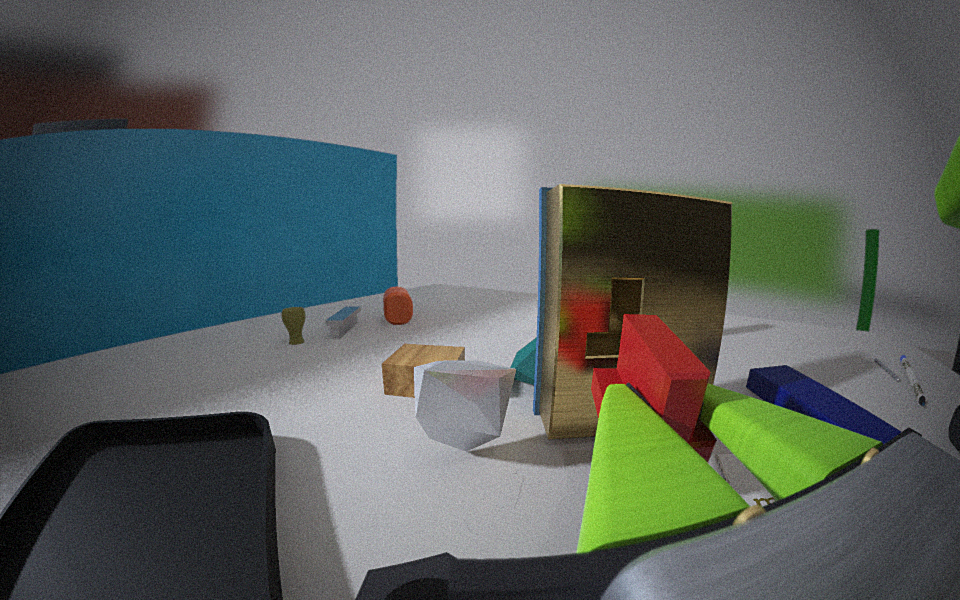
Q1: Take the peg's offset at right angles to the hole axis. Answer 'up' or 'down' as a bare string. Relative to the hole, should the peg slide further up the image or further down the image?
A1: up
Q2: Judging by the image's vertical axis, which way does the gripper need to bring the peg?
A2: Up
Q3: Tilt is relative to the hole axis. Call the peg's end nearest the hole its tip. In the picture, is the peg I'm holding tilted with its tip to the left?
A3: No
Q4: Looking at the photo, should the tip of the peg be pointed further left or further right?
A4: It should be pointed further left.
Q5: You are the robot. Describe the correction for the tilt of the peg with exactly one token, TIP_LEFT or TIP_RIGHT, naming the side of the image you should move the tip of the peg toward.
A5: TIP_LEFT
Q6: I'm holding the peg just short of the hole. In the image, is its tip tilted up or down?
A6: Up
